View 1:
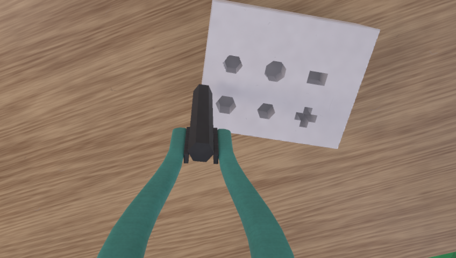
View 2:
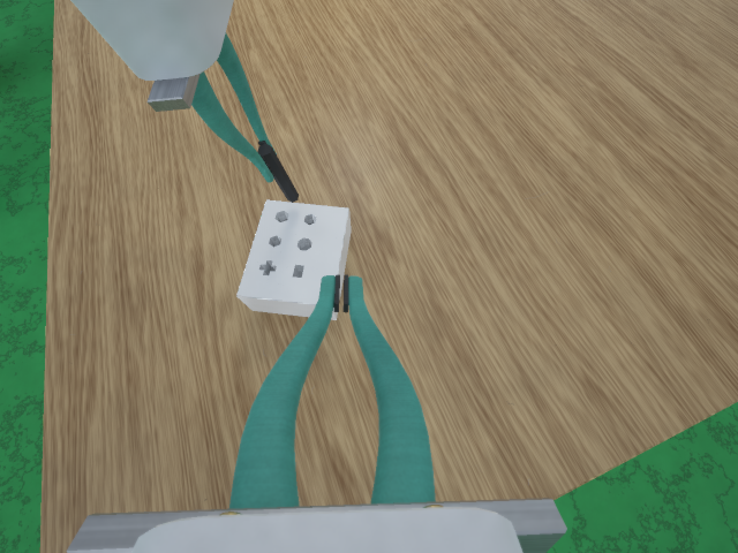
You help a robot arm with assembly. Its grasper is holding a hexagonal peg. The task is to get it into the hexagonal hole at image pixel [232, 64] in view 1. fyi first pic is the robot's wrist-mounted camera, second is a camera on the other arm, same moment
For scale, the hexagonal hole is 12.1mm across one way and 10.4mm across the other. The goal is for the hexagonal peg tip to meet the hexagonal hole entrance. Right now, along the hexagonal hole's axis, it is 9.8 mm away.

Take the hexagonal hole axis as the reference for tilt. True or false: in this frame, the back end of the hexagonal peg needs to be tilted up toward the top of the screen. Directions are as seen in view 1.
True

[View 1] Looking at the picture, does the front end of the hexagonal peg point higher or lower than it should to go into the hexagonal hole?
higher

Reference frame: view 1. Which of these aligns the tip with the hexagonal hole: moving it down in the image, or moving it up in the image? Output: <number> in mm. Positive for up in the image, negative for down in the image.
14.4

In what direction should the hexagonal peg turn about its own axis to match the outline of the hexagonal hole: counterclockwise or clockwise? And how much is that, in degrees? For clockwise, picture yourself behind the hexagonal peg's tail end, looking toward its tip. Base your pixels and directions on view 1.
Counterclockwise, 0.2°

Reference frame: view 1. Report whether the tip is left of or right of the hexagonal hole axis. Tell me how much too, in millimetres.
Left, 17.8 mm

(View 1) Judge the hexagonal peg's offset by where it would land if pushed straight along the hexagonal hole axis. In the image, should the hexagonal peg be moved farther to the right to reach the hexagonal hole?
Yes

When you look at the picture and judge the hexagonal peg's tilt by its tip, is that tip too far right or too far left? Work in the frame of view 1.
The tip is too far left.

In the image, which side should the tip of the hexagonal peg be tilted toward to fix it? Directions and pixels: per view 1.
Right

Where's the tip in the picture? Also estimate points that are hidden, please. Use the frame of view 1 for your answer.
(202, 92)

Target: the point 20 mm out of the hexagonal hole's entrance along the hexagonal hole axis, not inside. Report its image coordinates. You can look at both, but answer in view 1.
(232, 72)

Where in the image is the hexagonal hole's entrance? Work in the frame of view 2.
(310, 219)

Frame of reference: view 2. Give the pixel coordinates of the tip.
(293, 197)

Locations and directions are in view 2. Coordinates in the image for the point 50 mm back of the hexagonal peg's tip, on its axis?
(270, 159)

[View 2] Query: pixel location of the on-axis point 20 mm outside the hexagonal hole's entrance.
(306, 205)

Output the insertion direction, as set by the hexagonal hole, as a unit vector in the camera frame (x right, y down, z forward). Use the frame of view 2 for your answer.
[-0.01, 0.41, 0.91]

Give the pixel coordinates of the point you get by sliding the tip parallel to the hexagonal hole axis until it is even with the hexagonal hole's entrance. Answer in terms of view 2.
(295, 204)

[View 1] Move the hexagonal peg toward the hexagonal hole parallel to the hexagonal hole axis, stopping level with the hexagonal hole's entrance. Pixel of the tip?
(204, 87)
